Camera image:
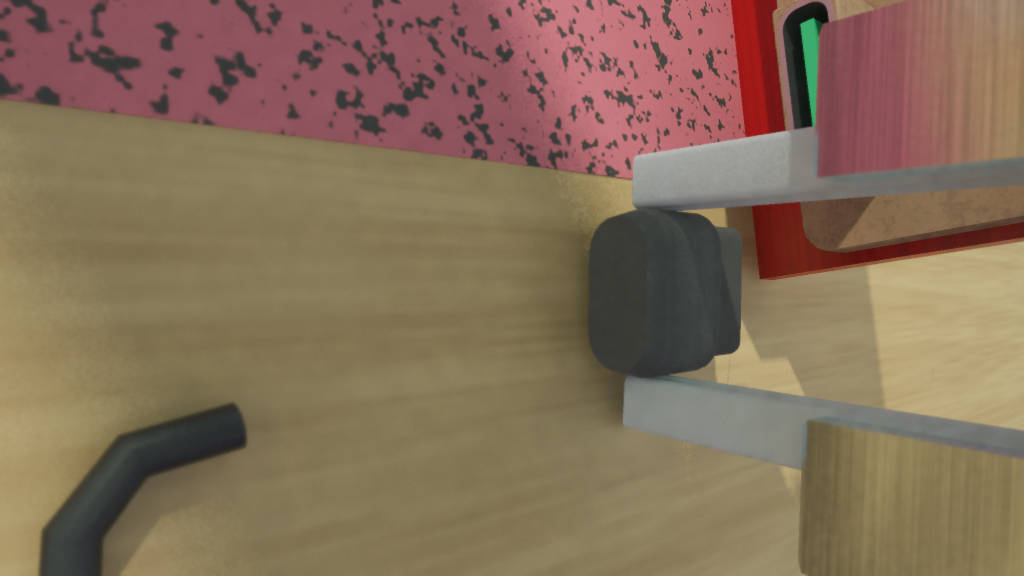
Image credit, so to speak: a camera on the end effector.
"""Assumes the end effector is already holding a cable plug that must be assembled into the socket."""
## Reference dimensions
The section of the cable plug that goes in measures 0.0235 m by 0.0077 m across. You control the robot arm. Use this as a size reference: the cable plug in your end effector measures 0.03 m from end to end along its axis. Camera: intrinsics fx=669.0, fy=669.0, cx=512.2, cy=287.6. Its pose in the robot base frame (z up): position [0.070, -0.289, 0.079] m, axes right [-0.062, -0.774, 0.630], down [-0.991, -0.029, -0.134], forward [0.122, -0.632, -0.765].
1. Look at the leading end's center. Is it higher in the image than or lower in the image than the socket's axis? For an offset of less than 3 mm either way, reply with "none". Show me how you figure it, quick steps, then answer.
Leading end at [723, 290], socket at [810, 71]
Gap along the axis ≈ 1.7 mm
Pushed straight in, it lands at [728, 291]
Its miss has a component of 232.9 px toward the bottom of the picture
Scale that way ≈ 5.72 px/mm
Offset = 232.9 / 5.72 = 40.7 mm
=> lower

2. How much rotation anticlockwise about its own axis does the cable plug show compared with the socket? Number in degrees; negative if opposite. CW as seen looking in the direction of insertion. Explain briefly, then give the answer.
Across its leading end, its midline runs from [722, 353] to [724, 227]
Matched to the socket, that would run from [731, 353] to [715, 229]
So it's rolled about 9° clockwise
=> -9

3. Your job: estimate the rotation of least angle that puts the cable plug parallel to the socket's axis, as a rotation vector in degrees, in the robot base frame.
[0, 0, -3]

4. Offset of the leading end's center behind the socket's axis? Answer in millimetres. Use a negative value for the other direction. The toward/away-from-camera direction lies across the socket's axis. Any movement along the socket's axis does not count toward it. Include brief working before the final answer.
Leading end at [723, 290], socket at [810, 71]
Gap along the axis ≈ 1.7 mm
Pushed straight in, it lands at [728, 291]
Its miss has a component of 12.1 px away from the viewer
Scale that way ≈ 4.99 px/mm
Offset = 12.1 / 4.99 = 2.4 mm
=> +2.4

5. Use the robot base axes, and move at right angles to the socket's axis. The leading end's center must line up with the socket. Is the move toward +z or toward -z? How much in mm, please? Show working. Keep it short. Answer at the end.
Move toward the bottom of the picture ≈ -40.7 mm, along [-0.90, 0.00, -0.44]
Move away from the viewer ≈ -2.4 mm, along [0.44, 0.00, -0.90]
z: -40.7 × -0.44 + -2.4 × -0.9 = 20.1 mm
=> +z, 20.1 mm

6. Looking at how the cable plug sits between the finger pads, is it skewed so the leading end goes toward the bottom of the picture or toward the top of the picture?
up

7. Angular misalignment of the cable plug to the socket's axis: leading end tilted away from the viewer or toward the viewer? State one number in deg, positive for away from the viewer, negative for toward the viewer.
+1

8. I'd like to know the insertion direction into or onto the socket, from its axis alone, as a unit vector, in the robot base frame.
[0.00, -1.00, 0.00]
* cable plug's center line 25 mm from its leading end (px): [636, 293]
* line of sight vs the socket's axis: 32 degrees
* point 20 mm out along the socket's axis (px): [746, 40]
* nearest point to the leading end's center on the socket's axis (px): [805, 69]
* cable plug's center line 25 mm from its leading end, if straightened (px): [635, 286]
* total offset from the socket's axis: 40.8 mm
